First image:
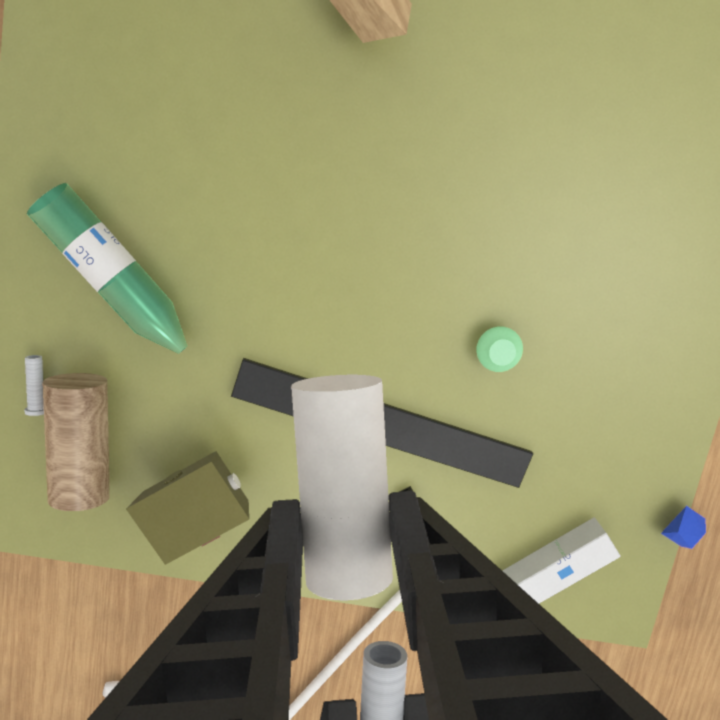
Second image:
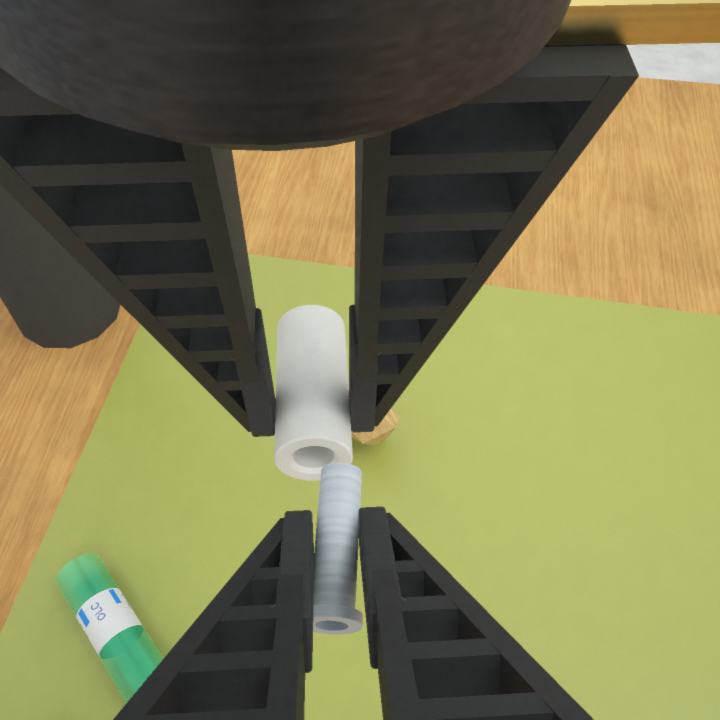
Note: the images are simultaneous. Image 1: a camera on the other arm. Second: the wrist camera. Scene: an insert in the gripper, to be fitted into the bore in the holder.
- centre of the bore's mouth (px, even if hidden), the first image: [349, 581]
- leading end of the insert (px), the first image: [385, 654]
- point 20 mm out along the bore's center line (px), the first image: [355, 676]
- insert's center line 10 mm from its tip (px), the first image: [382, 701]
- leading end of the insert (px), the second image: [341, 472]
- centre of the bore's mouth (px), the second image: [313, 460]
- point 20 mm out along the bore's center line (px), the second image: [315, 545]
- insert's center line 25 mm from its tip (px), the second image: [333, 599]
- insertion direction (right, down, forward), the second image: [-0.06, -0.75, 0.66]
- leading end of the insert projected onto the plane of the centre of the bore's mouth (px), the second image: [339, 431]
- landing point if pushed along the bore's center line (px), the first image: [382, 603]

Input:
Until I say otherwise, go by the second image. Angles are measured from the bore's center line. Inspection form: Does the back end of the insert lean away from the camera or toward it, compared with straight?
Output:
The back end leans 6° away from the camera.

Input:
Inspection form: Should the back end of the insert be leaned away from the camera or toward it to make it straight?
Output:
The back end should be leaned 6° toward the camera.

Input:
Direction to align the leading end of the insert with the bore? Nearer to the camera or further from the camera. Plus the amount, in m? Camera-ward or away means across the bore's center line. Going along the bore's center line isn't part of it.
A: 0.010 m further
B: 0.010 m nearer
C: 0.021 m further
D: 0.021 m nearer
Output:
A

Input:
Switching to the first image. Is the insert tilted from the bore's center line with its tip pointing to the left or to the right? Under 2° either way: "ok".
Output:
right

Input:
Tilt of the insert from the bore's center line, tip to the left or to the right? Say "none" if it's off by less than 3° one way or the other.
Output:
right
